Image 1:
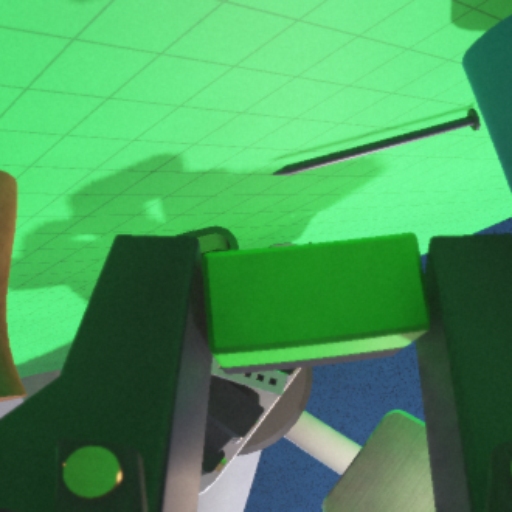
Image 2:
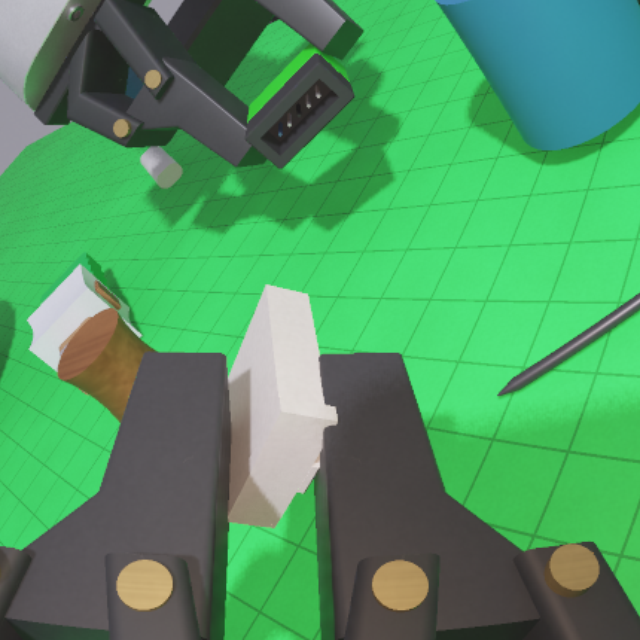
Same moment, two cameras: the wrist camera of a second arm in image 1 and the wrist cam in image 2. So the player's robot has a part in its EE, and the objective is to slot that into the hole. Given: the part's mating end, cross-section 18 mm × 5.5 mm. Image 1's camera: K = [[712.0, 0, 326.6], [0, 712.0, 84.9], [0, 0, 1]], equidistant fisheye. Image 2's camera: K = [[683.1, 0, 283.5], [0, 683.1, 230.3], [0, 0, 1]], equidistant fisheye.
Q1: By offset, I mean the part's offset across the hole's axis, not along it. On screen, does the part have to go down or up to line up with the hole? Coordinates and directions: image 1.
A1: Up

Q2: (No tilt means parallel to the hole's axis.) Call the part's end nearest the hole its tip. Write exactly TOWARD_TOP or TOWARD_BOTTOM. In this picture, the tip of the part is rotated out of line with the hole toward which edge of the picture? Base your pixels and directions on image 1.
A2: TOWARD_BOTTOM

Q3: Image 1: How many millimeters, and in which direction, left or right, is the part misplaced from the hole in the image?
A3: 9.8 mm, left

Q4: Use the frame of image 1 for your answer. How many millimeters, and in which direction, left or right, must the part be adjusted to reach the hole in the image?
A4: 9.8 mm, right
